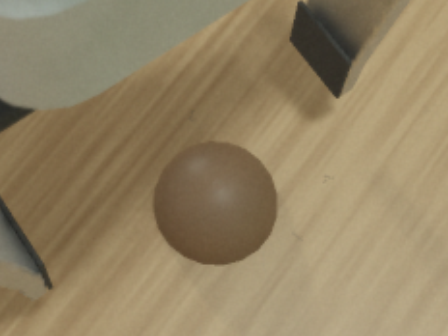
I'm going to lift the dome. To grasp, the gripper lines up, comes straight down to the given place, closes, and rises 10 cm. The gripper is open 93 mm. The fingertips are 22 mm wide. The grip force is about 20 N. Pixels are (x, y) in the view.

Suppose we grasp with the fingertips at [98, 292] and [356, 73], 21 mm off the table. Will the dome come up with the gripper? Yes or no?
No
